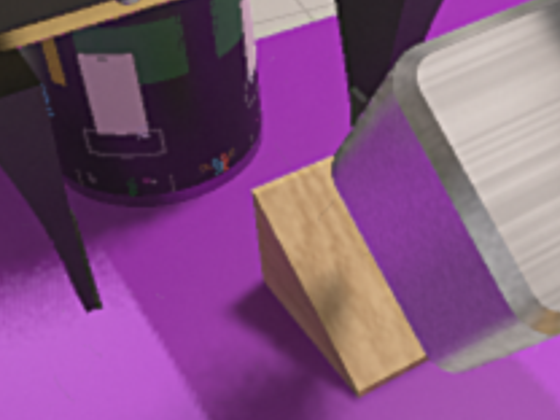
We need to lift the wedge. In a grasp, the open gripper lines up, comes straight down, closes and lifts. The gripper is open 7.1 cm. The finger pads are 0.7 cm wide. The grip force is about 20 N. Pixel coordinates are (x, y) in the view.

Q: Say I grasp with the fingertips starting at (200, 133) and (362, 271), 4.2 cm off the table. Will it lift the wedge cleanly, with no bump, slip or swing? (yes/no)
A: no
